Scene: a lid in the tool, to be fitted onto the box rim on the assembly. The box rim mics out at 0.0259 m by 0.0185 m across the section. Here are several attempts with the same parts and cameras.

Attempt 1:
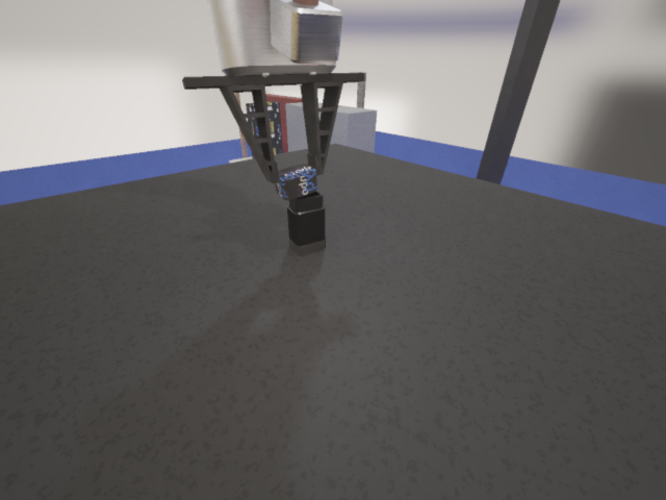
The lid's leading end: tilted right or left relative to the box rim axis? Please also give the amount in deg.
right, 6 deg

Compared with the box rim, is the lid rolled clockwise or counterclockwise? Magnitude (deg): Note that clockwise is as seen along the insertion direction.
counterclockwise, 3 deg

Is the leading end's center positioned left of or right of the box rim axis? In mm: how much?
left, 7.0 mm

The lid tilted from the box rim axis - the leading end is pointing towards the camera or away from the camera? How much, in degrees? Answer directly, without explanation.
away, 6 deg

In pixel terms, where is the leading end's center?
(297, 190)

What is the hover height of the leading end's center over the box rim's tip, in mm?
4.2 mm

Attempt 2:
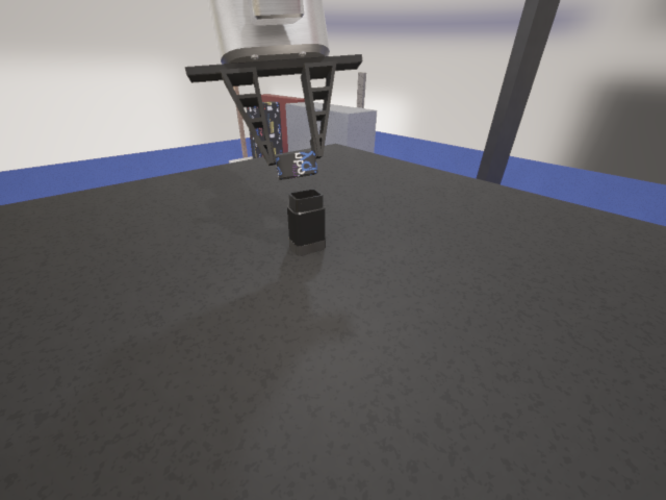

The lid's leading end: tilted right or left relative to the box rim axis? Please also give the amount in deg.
right, 8 deg

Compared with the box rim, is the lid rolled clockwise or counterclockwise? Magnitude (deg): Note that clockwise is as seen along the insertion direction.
clockwise, 14 deg

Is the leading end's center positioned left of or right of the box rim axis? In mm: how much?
left, 5.7 mm

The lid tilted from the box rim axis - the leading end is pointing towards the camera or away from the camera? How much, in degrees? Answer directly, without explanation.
towards, 21 deg

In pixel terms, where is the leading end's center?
(298, 176)

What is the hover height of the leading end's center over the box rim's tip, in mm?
16.7 mm
